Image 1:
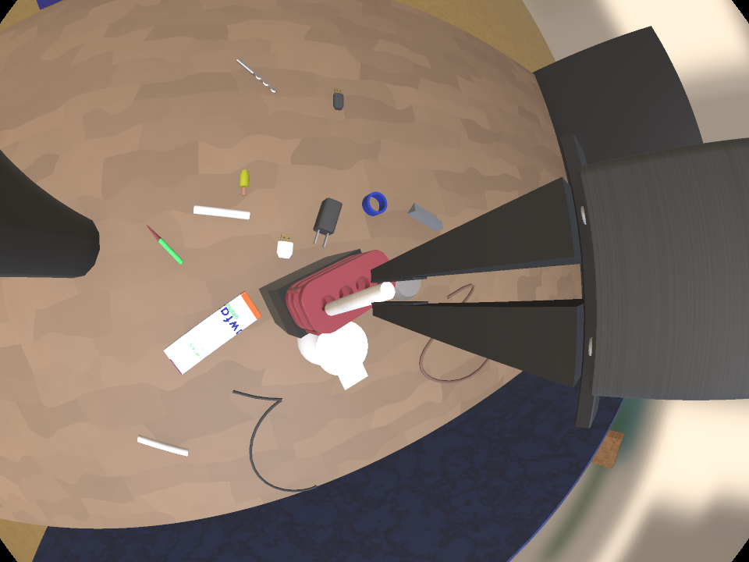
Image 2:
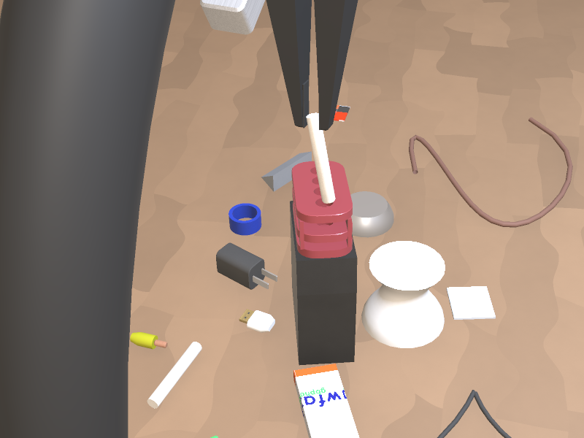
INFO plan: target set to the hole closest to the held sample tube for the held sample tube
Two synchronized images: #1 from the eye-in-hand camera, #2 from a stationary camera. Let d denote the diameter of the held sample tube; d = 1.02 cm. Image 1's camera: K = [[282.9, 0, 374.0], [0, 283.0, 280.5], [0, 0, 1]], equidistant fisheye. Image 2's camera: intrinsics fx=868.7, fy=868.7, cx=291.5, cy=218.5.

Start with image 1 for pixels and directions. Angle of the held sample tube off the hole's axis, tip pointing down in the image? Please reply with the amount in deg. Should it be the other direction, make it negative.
+10
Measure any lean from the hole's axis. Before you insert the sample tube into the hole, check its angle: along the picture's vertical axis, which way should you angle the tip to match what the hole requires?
Up
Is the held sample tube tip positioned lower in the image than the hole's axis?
yes
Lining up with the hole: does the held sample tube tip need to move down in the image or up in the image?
up
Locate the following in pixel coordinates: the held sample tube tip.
[330, 309]
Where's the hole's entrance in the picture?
[328, 304]
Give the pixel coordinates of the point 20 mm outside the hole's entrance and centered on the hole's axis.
[341, 304]
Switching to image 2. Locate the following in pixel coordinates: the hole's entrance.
[324, 202]
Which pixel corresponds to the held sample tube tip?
[328, 200]
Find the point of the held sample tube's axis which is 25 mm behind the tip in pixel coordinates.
[323, 170]
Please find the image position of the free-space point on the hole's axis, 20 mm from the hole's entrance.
[324, 179]
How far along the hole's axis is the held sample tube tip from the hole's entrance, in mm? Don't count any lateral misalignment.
2.0 mm
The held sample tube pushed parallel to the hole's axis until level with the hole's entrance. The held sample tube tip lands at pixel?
[328, 203]
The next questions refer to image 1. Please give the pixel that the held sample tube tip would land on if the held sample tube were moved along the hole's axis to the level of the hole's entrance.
[329, 309]
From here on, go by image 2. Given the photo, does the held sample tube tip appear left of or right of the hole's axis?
right
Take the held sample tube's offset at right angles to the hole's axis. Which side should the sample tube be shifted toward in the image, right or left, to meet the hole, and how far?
Left, 3.5 mm
